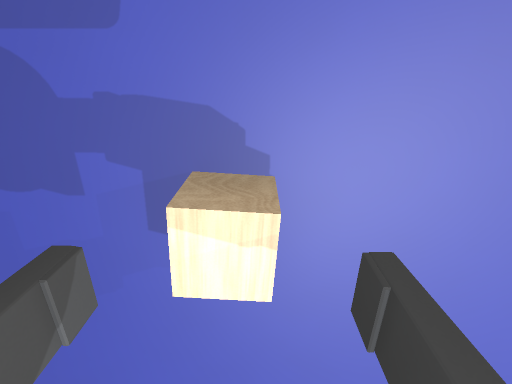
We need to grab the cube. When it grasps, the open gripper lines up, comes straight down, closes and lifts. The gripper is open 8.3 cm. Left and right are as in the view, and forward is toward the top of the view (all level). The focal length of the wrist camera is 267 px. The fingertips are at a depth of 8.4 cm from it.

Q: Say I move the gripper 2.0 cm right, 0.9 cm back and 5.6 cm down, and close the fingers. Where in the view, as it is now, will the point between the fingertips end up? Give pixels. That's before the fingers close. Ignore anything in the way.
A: [275, 219]

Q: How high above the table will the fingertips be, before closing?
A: 0.7 cm

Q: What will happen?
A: A finger hits the cube on the way in.

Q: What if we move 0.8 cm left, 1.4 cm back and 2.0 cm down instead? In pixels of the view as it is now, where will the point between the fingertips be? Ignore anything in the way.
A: [211, 272]

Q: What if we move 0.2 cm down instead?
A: [224, 274]

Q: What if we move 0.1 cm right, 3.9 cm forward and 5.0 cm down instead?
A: [235, 127]
